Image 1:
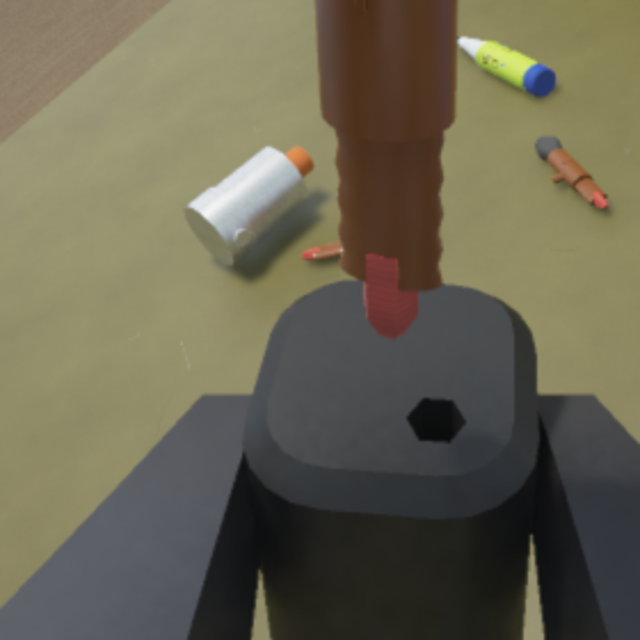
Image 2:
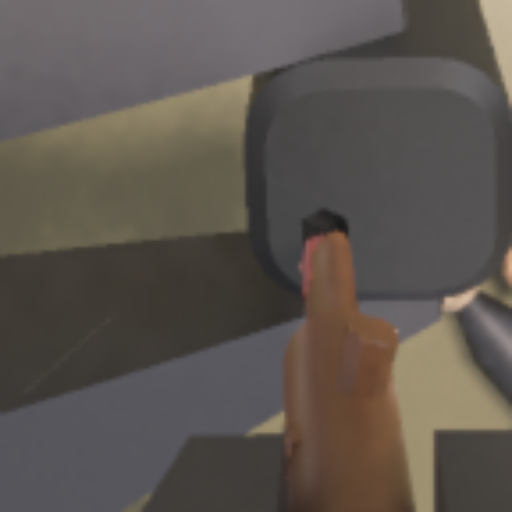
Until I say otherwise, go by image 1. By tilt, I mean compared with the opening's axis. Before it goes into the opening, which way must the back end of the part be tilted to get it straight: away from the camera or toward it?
The back end must be tilted 3.0° toward the camera.
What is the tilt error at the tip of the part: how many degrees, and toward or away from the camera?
3.0° toward the camera
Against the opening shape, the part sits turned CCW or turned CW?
CW
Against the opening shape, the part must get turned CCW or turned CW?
CCW
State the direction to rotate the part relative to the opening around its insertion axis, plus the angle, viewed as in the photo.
counterclockwise, 14.4°
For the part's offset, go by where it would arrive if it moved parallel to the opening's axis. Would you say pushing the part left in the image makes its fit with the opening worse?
Yes
